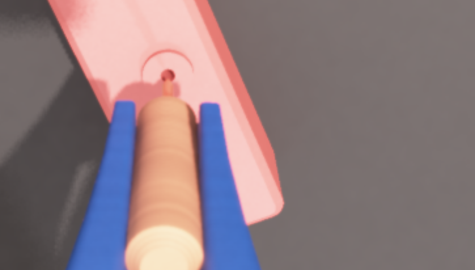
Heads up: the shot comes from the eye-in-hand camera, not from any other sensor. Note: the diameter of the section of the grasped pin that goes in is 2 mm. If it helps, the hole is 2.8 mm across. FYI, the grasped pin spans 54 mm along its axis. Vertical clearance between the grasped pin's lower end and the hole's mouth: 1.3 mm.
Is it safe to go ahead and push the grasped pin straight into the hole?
Yes. It's lined up and straight, so push it straight in.
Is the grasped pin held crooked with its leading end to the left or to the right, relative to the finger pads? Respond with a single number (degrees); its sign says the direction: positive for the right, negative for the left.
0
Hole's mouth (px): (167, 75)
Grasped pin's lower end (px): (167, 78)
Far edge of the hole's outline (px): (167, 82)
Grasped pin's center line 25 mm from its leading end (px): (166, 150)
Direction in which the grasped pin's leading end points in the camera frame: [0.01, -0.34, 0.94]
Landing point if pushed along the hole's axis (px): (167, 75)
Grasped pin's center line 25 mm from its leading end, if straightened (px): (166, 150)
